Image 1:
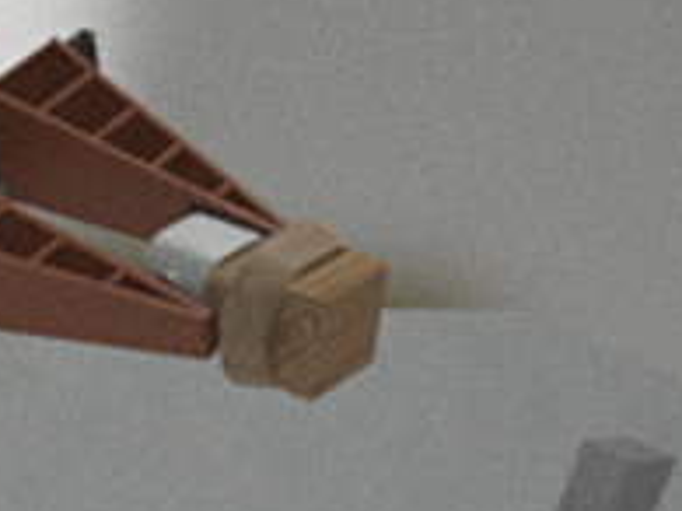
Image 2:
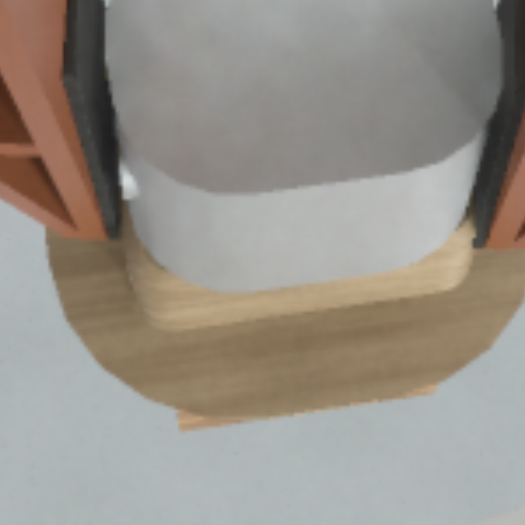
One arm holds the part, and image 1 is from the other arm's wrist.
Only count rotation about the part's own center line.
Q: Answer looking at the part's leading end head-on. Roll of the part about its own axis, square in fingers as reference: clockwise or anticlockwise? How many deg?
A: 11° clockwise
